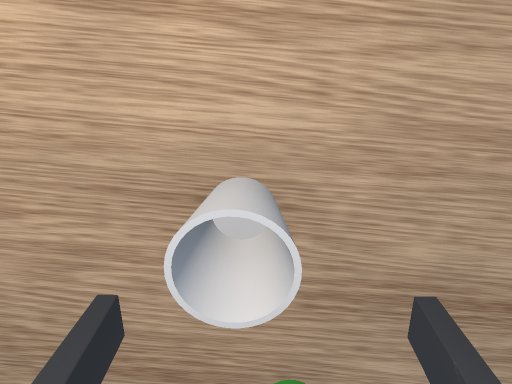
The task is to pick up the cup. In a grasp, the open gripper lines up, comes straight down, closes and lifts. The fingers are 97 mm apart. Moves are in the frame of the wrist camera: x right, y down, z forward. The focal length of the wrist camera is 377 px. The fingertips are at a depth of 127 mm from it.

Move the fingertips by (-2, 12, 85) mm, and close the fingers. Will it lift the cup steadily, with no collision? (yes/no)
no
